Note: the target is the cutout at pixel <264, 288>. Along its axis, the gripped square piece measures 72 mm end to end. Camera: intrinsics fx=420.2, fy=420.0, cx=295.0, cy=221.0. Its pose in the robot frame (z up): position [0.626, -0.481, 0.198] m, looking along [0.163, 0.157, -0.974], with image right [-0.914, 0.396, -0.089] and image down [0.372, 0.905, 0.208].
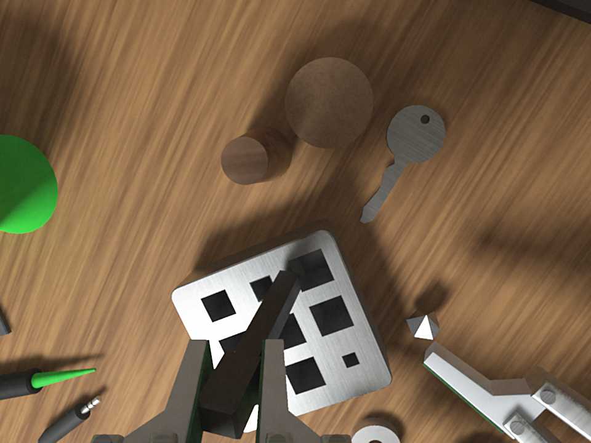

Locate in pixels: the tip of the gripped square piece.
(290, 280)
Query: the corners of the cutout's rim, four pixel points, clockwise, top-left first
(250, 283), (269, 276), (277, 294), (258, 301)
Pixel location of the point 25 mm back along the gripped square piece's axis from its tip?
(271, 317)
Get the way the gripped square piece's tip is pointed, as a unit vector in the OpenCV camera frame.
[0.28, -0.45, 0.85]
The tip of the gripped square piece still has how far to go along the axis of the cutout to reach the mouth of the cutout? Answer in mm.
3.1 mm
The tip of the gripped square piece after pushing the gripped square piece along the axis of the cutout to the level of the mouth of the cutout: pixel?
(291, 277)
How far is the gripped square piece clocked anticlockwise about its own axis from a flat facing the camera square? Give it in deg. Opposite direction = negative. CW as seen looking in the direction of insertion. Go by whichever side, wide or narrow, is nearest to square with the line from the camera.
25
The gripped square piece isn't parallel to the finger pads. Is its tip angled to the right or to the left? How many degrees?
17° right
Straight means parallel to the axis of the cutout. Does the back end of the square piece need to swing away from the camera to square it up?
No
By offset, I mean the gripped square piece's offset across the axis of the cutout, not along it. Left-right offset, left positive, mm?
-9.4 mm
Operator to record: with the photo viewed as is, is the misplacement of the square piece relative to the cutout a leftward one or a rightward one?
Rightward
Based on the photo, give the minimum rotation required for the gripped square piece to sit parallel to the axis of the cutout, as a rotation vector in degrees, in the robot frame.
[9, -17, 0]
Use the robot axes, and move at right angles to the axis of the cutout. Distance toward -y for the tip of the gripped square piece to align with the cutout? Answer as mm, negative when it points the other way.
-0.4
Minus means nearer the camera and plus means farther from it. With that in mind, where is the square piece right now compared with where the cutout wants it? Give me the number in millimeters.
-9.3 mm
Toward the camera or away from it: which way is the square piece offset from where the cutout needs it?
Toward
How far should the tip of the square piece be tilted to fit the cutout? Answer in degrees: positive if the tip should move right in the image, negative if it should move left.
-6°
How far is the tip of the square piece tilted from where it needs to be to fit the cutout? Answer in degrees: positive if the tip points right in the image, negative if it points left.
+6°
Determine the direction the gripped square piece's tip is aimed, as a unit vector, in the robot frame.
[-0.28, -0.16, -0.95]
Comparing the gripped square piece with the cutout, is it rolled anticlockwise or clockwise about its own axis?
clockwise
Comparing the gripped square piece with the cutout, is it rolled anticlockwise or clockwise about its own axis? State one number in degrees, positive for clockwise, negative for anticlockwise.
24
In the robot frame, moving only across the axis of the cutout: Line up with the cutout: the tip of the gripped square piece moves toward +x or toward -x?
+x
